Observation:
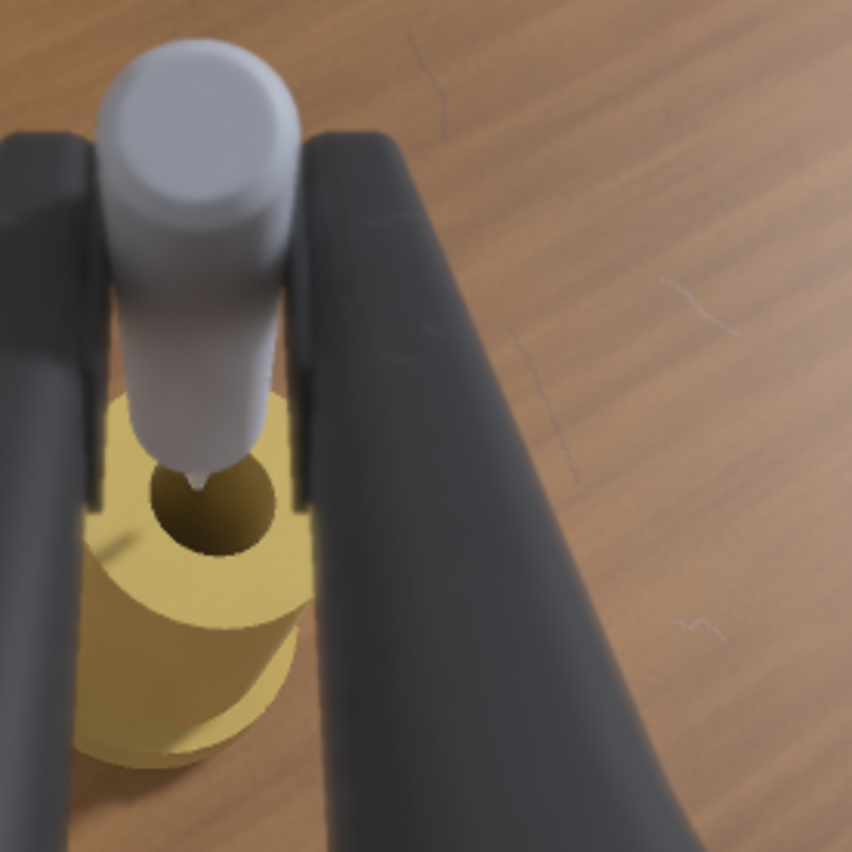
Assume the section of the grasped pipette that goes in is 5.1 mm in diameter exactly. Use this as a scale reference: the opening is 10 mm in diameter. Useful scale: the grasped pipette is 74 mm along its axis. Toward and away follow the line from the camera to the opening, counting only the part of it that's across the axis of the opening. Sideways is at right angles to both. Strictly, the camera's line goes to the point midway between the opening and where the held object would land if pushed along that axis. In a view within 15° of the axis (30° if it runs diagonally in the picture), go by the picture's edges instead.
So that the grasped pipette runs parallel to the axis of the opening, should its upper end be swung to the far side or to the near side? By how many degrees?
17° to the far side
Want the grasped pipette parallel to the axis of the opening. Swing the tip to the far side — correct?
no
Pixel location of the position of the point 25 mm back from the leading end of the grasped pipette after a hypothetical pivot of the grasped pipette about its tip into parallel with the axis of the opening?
[279, 324]
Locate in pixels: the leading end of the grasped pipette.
[197, 483]
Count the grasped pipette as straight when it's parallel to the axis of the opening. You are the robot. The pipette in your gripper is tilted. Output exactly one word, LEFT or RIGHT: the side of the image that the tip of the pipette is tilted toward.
RIGHT
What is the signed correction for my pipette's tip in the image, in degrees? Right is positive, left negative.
-5°
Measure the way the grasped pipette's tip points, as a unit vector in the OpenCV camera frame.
[0.00, 0.29, 0.96]
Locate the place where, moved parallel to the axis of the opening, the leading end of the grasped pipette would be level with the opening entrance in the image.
[187, 502]
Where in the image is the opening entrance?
[212, 496]
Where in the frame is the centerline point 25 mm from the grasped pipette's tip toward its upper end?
[197, 401]
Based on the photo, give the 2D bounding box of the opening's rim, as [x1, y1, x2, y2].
[149, 438, 275, 556]
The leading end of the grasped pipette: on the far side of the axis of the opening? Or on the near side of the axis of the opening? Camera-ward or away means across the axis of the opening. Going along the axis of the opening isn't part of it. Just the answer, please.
near side
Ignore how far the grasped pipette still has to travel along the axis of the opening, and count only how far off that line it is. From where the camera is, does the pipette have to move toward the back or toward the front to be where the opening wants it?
back
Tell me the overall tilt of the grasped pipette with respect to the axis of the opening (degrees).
18
